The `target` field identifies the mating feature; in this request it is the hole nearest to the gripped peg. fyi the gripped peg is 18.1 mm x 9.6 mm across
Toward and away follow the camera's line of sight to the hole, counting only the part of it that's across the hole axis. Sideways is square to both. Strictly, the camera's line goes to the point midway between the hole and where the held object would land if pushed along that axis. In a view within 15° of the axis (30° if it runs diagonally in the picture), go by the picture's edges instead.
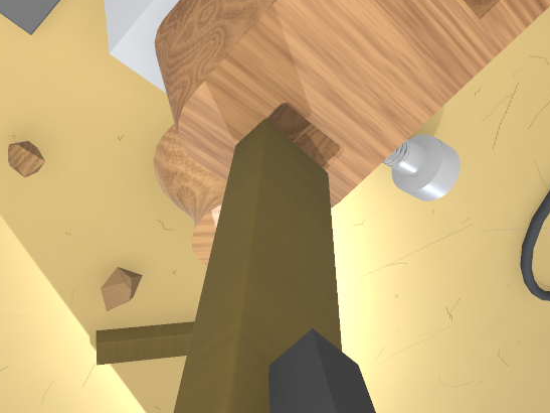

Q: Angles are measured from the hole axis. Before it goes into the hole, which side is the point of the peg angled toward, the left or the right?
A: It's angled toward the right.

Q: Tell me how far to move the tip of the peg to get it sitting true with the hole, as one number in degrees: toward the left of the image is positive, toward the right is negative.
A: 14°

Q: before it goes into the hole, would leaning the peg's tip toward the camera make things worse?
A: no

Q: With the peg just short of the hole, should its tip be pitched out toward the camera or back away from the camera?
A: Out toward the camera

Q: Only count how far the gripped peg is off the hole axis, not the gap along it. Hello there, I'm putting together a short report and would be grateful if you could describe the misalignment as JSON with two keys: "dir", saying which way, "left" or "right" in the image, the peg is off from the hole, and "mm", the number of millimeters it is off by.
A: {"dir": "left", "mm": 4.5}

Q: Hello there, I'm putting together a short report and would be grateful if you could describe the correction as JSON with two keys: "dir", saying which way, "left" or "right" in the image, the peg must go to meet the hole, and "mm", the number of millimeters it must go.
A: {"dir": "right", "mm": 4.5}
